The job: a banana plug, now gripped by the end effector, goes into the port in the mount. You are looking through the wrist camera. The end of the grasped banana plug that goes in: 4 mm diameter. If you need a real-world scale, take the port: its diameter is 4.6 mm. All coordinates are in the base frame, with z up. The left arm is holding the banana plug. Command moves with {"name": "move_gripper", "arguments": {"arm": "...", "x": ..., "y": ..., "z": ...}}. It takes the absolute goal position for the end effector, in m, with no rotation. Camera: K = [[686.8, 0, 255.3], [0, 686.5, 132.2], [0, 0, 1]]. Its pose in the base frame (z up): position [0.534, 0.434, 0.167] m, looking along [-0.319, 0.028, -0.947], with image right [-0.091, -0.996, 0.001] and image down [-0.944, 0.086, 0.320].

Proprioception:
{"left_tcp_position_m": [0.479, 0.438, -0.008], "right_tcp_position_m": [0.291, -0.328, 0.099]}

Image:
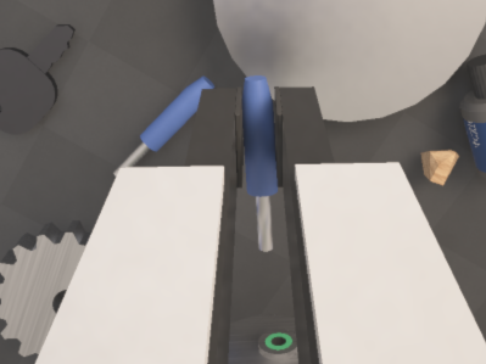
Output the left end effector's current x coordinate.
0.479
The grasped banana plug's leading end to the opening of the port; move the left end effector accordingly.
{"name": "move_gripper", "arguments": {"arm": "left", "x": 0.448, "y": 0.437, "z": -0.008}}
